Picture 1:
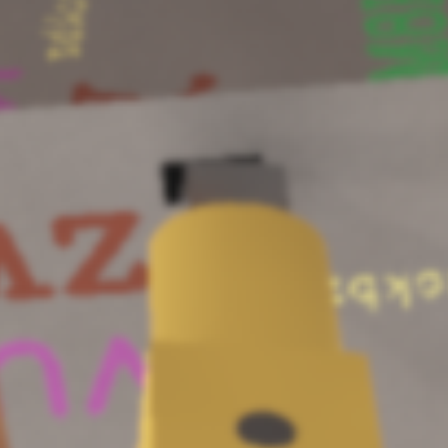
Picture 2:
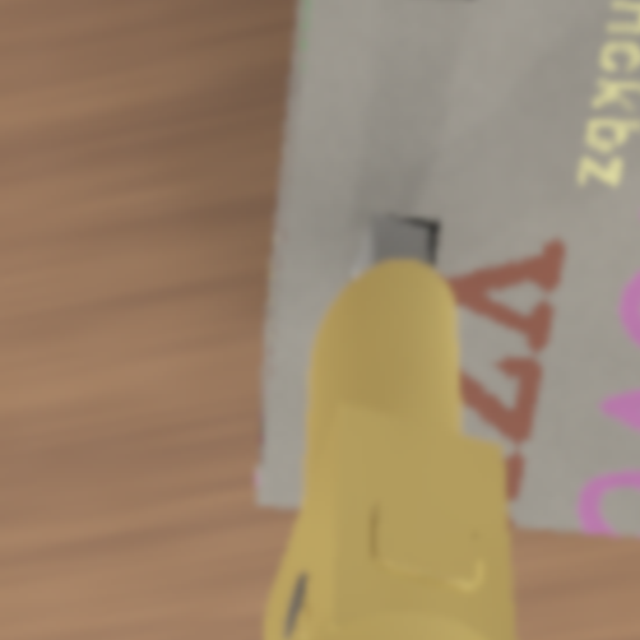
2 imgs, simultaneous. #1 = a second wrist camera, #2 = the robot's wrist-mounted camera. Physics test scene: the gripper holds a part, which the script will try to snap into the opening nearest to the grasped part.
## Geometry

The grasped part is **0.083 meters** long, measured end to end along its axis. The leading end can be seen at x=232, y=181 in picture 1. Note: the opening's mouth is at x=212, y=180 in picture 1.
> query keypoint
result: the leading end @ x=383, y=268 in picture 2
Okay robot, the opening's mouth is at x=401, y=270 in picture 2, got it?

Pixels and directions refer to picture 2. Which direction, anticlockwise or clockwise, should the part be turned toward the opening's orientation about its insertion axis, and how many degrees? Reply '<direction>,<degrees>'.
anticlockwise,11
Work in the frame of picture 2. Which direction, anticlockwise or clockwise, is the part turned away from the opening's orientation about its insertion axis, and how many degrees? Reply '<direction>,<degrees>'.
clockwise,11
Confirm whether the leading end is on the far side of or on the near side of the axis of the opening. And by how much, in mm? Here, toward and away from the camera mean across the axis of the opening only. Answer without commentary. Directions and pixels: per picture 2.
near side, 2 mm
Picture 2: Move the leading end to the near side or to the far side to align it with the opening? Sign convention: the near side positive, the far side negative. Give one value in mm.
-2
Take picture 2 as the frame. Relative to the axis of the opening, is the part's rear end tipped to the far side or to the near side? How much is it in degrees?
near side, 3 degrees
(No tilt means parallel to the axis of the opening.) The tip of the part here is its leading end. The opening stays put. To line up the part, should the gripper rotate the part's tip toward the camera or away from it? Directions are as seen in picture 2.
Rotate the tip 3° toward the camera.
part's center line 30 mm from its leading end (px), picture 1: x=251, y=408
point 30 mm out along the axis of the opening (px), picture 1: x=204, y=411
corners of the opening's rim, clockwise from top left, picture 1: x=159, y=161, x=261, y=154, x=266, y=198, x=164, y=206
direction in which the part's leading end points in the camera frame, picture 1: [0.00, -0.59, 0.81]
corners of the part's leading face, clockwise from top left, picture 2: x=373, y=210, x=429, y=225, x=392, y=324, x=338, y=310
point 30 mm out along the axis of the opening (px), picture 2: x=411, y=556
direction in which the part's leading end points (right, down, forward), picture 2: [0.07, -0.56, 0.82]
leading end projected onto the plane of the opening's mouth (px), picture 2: x=382, y=246
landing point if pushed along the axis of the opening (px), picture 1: x=233, y=163
